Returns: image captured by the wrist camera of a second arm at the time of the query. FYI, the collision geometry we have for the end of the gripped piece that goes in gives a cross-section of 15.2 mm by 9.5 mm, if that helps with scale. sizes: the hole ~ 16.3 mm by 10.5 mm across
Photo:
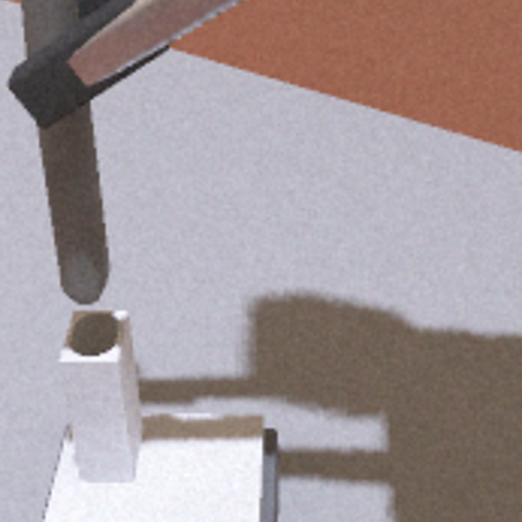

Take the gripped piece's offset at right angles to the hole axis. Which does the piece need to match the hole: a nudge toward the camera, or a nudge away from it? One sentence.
It needs a nudge away from the camera.
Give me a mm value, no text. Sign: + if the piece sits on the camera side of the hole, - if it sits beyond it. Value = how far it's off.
5.2
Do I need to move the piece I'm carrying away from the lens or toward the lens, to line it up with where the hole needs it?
I need to move it away from the lens.
